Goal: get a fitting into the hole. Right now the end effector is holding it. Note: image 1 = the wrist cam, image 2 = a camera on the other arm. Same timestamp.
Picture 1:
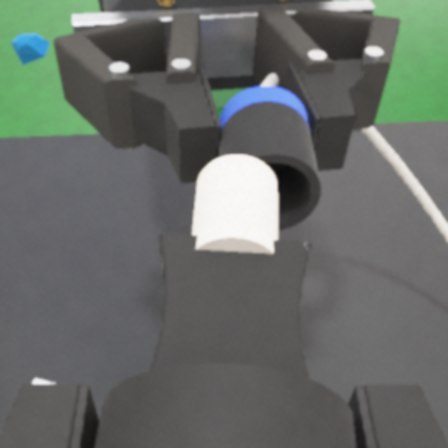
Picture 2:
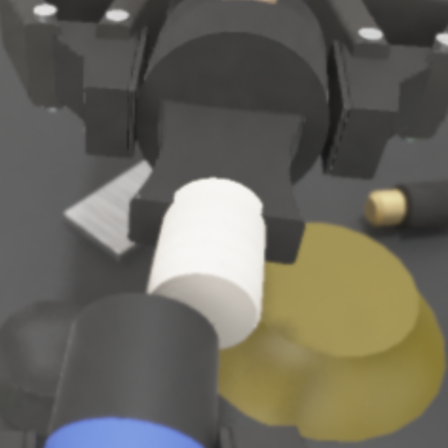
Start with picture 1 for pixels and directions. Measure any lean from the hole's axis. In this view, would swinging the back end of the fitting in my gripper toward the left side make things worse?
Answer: Yes

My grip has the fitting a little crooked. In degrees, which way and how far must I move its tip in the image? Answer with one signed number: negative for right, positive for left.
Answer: 4°

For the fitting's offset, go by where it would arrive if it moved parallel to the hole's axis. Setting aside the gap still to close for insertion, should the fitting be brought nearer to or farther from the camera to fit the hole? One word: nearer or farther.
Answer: farther

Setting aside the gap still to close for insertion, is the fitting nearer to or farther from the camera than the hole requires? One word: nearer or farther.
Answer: nearer

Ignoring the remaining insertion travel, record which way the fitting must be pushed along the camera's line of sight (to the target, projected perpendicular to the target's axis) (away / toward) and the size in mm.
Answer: Away, 6 mm

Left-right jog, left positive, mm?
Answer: -7 mm

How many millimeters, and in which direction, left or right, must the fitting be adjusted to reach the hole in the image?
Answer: 7 mm, right

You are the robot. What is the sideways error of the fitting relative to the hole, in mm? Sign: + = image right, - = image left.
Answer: -7 mm

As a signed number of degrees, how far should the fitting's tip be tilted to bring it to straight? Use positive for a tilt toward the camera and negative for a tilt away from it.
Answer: -3°

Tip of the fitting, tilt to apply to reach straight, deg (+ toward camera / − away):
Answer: -3°

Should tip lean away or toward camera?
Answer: away
